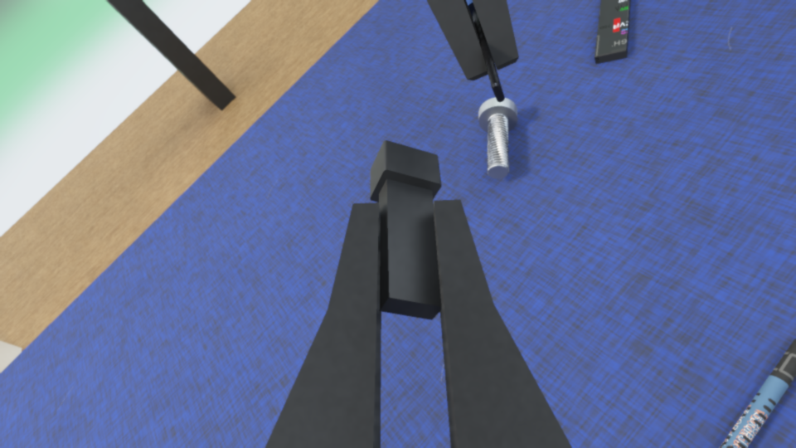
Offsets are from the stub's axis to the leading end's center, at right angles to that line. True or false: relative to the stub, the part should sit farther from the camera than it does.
False

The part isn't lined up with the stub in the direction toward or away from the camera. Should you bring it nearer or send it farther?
Nearer

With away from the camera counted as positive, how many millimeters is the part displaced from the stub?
18.0 mm

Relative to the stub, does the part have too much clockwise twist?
No.

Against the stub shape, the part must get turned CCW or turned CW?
CW

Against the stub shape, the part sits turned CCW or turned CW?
CCW

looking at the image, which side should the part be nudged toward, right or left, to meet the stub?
right

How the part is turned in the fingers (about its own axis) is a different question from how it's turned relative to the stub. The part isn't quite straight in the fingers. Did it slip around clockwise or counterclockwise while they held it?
It slipped around clockwise, 24 degrees.
